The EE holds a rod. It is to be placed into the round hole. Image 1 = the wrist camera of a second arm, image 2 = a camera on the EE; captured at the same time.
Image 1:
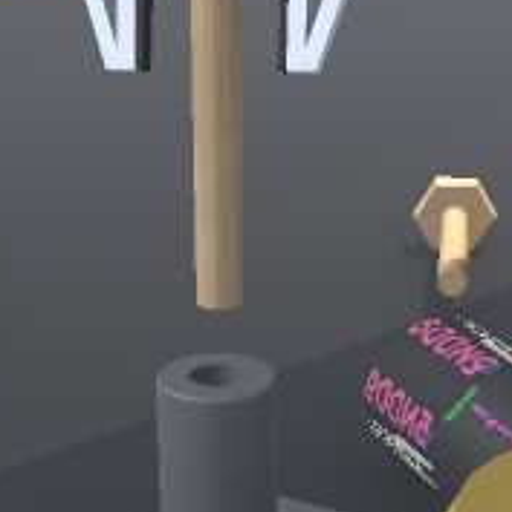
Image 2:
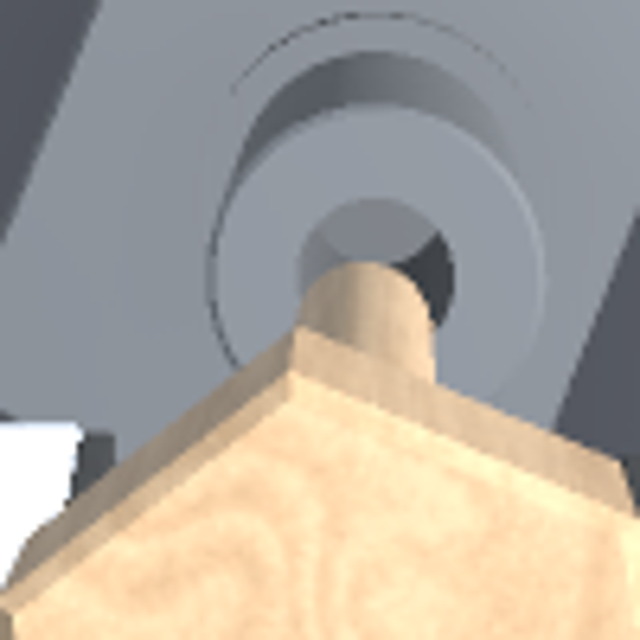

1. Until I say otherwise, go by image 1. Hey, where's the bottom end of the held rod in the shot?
(219, 301)
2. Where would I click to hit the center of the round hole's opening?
(216, 375)
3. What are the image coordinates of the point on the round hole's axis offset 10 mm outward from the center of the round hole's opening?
(215, 306)
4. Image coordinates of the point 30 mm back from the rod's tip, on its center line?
(216, 78)
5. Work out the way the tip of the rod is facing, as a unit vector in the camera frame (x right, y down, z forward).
[0.04, 0.92, 0.39]
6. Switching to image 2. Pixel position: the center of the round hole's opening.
(375, 278)
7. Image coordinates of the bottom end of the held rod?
(363, 331)
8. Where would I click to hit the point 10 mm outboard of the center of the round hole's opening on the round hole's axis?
(374, 319)
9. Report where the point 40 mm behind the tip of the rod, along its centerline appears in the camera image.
(348, 606)
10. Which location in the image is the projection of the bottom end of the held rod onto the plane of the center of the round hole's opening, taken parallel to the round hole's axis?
(365, 286)
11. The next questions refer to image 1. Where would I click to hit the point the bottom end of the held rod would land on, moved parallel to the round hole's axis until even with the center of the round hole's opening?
(220, 374)
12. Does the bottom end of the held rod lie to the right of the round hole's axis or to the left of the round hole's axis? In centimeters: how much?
Right, 0.06 cm
